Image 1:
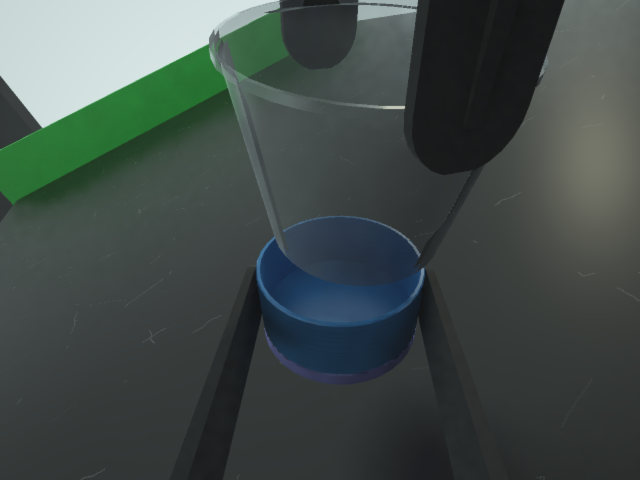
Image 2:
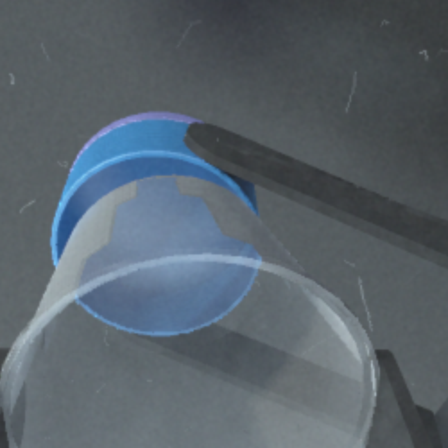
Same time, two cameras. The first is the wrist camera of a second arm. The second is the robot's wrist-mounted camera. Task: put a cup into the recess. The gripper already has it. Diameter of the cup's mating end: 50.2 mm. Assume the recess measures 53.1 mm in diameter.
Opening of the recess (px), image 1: (339, 261)
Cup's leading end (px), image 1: (356, 223)
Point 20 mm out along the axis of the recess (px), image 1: (339, 211)
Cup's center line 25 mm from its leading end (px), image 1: (363, 151)
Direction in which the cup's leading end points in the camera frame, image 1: [-0.02, 0.73, 0.68]
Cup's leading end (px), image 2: (168, 271)
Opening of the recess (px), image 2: (157, 251)
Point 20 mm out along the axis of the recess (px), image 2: (153, 292)
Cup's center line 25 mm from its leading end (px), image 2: (177, 331)
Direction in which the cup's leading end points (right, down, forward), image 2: [-0.10, -0.55, 0.83]
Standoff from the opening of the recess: 16.8 mm
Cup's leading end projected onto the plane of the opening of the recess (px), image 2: (170, 238)
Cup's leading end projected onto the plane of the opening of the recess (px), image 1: (354, 265)

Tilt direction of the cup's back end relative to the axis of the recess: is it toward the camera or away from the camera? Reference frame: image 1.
Toward

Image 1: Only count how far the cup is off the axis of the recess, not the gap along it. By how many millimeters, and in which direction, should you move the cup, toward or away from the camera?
1.7 mm away from the camera

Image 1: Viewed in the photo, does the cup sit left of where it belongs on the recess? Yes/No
No

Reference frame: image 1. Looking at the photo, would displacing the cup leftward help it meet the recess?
Yes

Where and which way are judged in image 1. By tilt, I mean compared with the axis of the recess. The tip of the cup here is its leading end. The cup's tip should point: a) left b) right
b

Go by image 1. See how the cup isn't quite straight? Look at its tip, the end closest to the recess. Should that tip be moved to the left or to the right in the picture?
Right

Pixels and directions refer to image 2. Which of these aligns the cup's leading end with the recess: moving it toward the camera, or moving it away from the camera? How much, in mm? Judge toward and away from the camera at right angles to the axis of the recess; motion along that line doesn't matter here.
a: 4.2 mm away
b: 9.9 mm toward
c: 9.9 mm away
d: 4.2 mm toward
a
